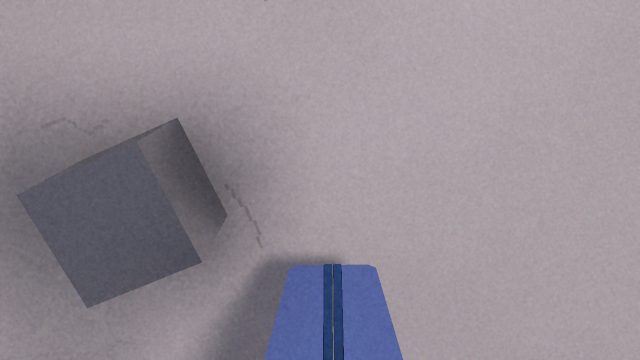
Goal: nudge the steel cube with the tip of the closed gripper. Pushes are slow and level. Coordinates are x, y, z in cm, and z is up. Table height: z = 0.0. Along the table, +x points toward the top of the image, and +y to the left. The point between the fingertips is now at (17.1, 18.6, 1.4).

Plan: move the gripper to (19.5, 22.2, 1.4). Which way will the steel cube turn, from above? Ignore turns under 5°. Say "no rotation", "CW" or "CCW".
CCW
